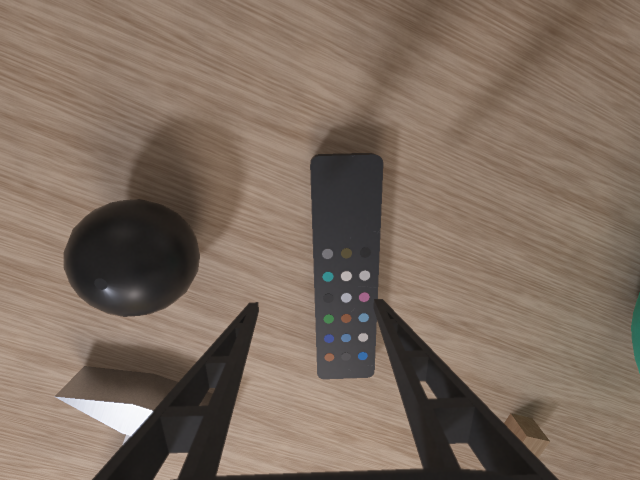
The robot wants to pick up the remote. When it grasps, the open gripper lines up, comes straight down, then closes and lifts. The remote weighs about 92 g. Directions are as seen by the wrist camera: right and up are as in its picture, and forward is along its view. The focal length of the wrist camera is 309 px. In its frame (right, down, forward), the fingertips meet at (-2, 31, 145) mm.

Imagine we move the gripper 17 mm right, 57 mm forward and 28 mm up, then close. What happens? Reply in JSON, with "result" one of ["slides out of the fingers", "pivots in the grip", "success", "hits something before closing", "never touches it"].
{"result": "success"}

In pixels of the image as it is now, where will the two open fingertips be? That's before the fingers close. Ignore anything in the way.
(302, 244) and (384, 242)

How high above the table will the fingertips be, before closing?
9 mm
